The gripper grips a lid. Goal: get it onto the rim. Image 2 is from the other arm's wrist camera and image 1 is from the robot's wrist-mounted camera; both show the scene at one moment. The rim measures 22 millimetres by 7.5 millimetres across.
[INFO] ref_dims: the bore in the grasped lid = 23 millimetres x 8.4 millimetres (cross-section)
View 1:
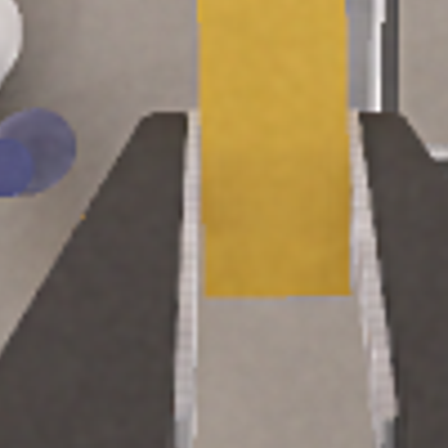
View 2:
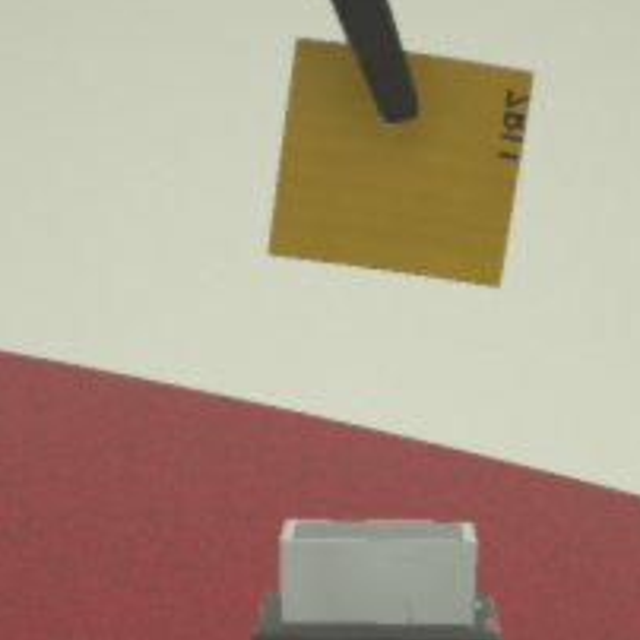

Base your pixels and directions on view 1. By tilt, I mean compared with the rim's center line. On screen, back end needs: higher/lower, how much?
Lower, 8°
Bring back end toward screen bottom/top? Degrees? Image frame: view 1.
Toward screen bottom, 8°
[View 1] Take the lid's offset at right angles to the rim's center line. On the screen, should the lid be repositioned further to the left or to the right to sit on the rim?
It should be repositioned further to the right.
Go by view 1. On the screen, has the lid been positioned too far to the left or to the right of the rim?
It has been positioned too far to the left.
